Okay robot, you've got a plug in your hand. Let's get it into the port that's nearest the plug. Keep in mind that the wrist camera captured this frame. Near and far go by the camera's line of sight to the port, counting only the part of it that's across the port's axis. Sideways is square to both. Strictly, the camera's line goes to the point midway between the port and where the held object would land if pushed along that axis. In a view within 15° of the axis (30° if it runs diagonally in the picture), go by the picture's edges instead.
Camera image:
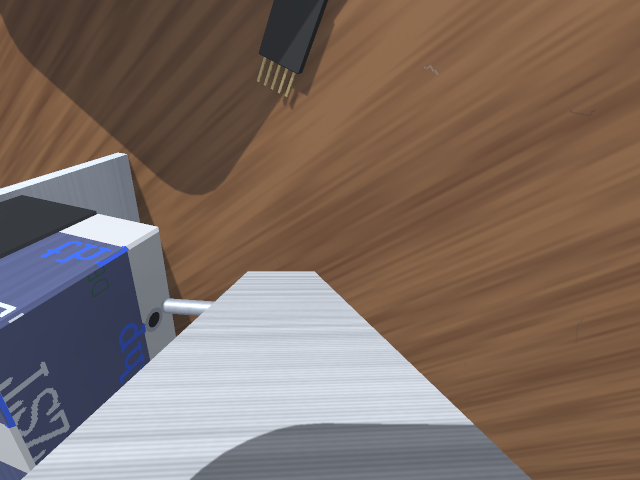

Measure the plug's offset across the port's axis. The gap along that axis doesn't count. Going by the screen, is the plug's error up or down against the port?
The error is up on the screen.

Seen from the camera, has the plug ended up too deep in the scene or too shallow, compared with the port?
Too shallow

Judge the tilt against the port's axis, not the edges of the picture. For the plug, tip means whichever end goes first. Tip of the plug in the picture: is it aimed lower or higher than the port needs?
lower

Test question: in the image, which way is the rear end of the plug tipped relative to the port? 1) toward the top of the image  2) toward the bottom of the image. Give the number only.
1
